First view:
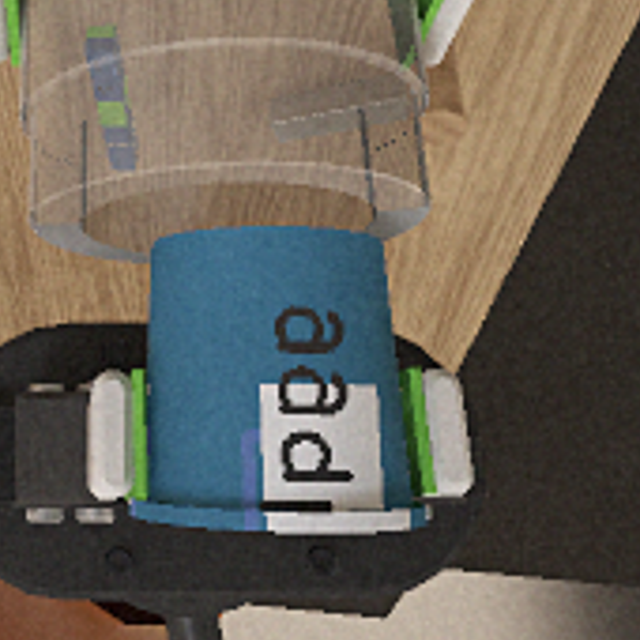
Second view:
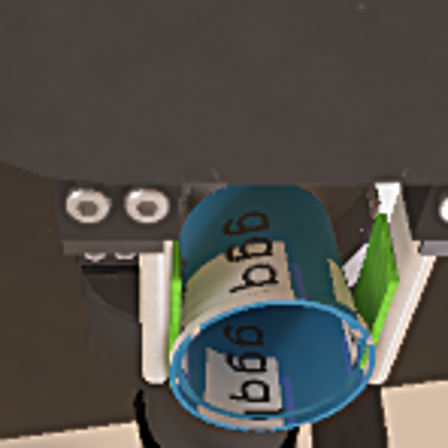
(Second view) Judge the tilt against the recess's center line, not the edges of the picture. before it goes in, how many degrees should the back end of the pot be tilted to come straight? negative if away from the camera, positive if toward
-4°
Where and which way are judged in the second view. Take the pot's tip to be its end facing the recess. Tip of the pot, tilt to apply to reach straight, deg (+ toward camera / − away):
4°
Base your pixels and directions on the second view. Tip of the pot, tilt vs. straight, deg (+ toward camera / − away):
-4°
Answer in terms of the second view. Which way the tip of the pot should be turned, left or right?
It should be turned to the right.
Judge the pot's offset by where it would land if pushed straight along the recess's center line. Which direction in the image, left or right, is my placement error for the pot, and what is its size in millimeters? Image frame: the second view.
Left, 5 mm
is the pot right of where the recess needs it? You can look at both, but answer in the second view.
no
